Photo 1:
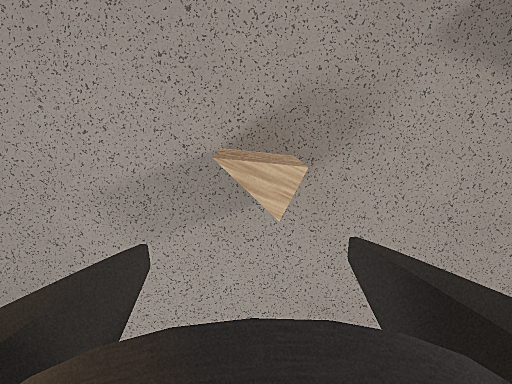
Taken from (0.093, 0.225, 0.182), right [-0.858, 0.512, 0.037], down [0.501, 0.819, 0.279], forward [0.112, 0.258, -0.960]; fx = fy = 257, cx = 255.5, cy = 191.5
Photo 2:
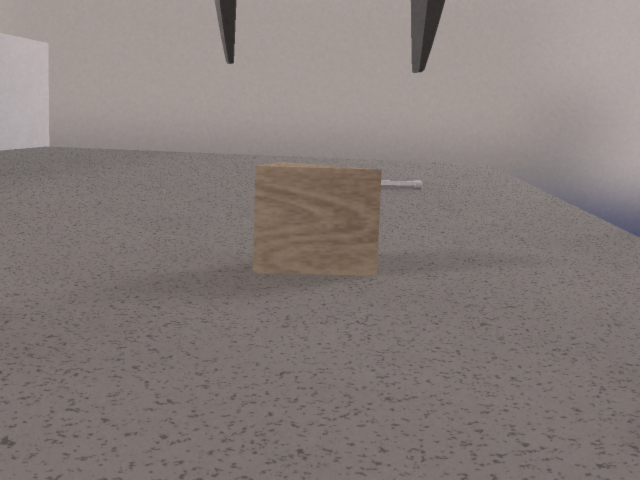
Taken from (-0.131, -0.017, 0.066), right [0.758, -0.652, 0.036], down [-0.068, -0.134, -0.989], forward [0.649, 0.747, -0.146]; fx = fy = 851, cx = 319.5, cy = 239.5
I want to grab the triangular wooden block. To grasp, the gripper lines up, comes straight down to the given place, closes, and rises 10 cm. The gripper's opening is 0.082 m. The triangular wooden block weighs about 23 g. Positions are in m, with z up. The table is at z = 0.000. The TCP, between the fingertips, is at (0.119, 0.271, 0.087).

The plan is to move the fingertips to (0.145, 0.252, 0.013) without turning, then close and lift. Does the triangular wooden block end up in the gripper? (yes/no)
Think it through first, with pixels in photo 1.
Open fingertips: (140, 195) and (262, 192)
Their height above the table: 0.013 m
Way in: a finger hits the triangular wooden block at (268, 200).
Answer: no

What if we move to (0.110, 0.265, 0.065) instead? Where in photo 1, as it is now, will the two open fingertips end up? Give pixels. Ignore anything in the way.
(173, 213) and (342, 208)
